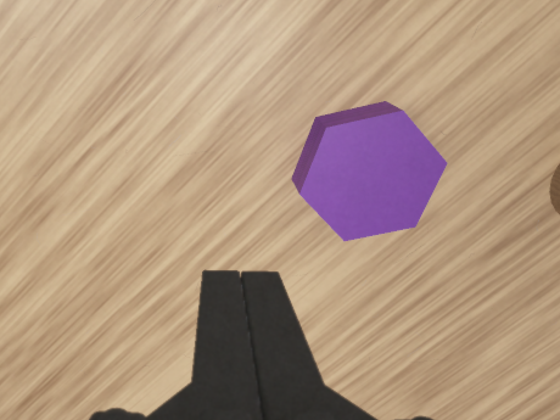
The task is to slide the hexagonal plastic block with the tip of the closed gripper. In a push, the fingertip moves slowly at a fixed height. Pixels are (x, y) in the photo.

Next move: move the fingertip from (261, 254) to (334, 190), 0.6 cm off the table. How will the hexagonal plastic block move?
It slides along with almost no turn.
